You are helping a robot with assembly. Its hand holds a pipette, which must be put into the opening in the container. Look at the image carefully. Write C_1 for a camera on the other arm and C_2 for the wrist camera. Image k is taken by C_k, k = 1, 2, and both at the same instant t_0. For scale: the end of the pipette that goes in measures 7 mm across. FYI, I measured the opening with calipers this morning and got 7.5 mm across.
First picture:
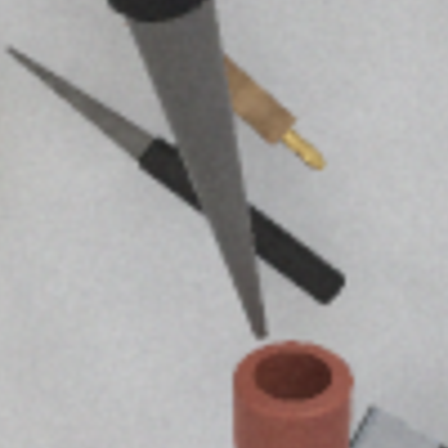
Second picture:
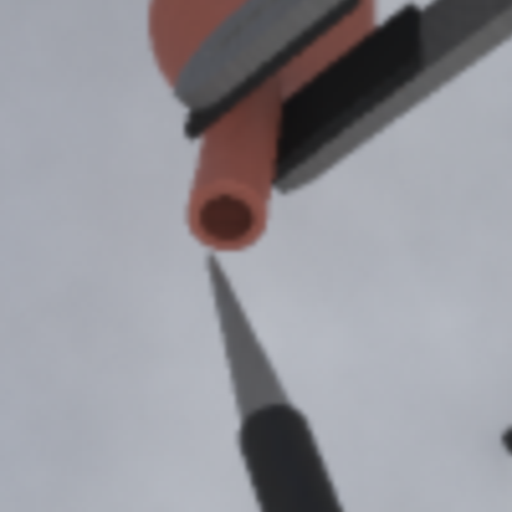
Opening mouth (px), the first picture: [292, 375]
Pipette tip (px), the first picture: [260, 334]
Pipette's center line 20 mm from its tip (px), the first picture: [219, 186]
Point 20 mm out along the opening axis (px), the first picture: [295, 192]
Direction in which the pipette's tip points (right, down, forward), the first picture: [0.17, 0.56, 0.81]
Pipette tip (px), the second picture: [210, 257]
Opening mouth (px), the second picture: [226, 218]
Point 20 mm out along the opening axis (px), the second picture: [212, 299]
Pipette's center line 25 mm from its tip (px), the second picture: [246, 357]
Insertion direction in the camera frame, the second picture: [0.01, -0.66, 0.75]
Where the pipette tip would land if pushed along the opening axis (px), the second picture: [211, 256]
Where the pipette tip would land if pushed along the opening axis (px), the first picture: [260, 336]
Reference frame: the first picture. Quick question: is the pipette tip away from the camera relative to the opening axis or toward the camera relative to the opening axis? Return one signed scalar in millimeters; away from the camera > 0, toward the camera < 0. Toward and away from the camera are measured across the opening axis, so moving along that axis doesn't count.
6
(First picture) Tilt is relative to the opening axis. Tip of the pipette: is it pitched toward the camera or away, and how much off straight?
Away, 13°
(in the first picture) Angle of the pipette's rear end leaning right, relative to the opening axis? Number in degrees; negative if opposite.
-10
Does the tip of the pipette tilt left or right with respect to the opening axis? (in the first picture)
Right
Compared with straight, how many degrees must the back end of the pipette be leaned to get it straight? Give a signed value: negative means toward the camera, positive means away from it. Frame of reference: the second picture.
+4°
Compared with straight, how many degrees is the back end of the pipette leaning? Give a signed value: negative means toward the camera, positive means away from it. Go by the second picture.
-4°
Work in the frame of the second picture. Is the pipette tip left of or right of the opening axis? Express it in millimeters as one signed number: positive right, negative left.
-1
